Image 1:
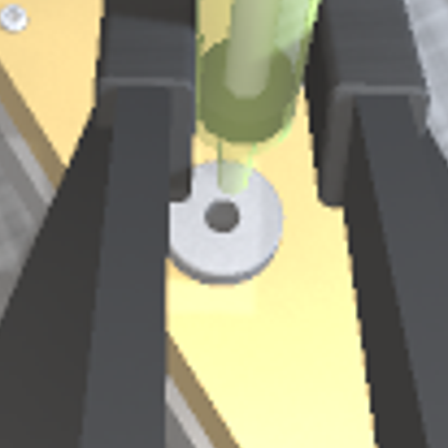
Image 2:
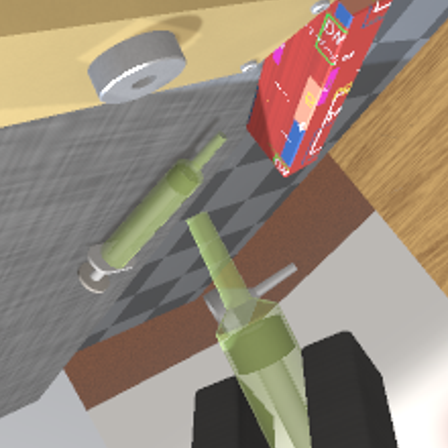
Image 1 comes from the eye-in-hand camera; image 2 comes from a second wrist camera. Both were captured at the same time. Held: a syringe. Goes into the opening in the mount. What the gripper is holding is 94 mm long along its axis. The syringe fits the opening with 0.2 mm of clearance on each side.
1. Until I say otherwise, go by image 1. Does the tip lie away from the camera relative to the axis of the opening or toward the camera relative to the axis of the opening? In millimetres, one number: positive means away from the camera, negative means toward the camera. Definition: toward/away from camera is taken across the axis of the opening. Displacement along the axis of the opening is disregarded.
-5.1
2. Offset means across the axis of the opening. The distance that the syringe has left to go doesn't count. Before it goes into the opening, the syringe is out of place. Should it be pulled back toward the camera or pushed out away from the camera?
Pushed out
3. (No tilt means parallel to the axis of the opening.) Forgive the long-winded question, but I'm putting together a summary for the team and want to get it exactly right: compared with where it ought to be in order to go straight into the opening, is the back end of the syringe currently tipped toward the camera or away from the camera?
Away
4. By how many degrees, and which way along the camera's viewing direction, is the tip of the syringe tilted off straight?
3.7° toward the camera
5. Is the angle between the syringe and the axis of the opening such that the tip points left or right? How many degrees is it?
Right, 0.6°
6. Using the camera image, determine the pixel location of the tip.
(232, 181)
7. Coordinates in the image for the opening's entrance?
(222, 216)
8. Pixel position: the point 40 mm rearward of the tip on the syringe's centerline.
(252, 31)
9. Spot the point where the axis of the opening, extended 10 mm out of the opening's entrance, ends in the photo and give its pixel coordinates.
(225, 193)
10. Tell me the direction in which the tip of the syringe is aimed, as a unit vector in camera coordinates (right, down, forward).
[-0.05, 0.44, 0.90]
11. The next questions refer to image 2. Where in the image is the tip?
(196, 215)
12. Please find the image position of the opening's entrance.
(144, 82)
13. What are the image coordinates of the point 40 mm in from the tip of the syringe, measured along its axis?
(294, 414)
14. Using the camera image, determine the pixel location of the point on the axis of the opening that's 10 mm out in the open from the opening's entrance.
(164, 126)
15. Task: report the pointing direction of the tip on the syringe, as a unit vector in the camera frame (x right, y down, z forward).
[-0.44, -0.89, 0.09]
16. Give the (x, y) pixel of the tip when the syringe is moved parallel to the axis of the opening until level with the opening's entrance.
(133, 79)
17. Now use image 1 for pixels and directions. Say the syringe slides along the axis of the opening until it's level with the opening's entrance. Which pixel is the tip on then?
(221, 247)
